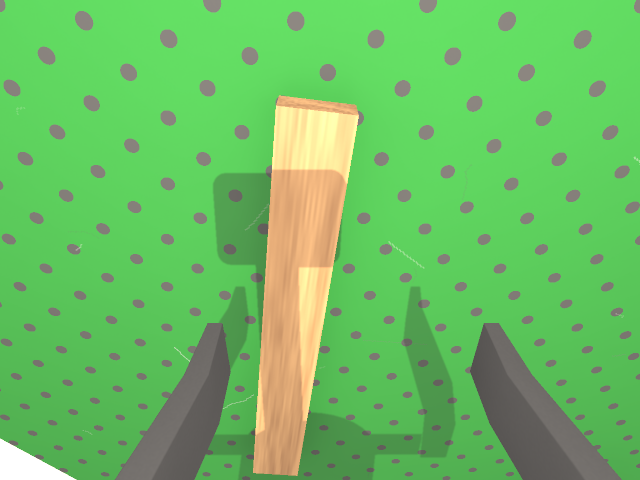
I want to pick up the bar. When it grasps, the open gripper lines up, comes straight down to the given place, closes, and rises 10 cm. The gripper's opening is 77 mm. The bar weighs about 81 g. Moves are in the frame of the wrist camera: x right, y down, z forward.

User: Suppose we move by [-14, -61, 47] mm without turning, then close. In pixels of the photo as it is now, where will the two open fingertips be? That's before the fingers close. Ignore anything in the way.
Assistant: [218, 173] and [401, 173]

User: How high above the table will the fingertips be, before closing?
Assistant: 19 mm

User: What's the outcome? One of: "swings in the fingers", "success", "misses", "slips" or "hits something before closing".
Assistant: misses
